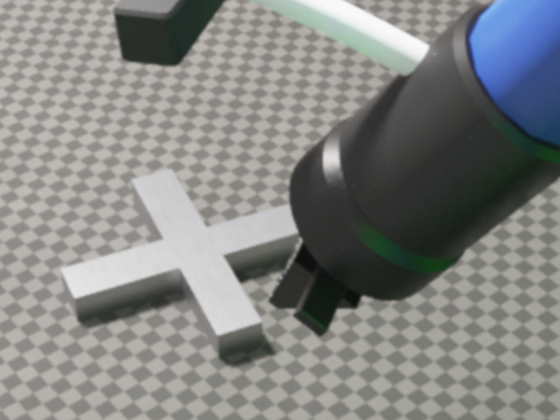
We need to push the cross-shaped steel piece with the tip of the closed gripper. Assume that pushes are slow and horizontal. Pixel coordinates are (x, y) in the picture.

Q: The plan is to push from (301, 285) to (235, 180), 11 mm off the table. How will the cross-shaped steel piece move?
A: It slides, and turns counterclockwise by about 45° (seen from above).
